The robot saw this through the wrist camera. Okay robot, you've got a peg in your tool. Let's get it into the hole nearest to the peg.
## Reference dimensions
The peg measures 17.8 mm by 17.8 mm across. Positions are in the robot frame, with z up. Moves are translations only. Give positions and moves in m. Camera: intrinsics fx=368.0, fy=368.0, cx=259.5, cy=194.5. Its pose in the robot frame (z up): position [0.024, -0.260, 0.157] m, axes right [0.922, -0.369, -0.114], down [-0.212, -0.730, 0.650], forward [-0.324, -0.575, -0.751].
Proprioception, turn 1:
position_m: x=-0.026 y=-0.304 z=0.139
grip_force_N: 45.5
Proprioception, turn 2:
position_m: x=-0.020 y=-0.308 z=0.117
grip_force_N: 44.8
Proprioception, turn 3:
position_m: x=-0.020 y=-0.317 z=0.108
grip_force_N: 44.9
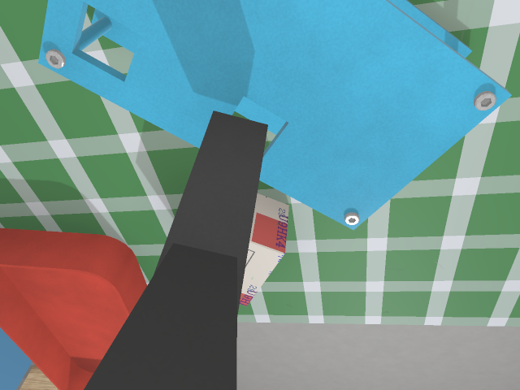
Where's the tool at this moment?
x=-0.020 y=-0.317 z=0.108

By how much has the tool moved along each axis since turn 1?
x=0.006 y=-0.013 z=-0.031

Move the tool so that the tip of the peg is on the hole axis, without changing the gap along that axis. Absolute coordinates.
x=-0.017 y=-0.321 z=0.108
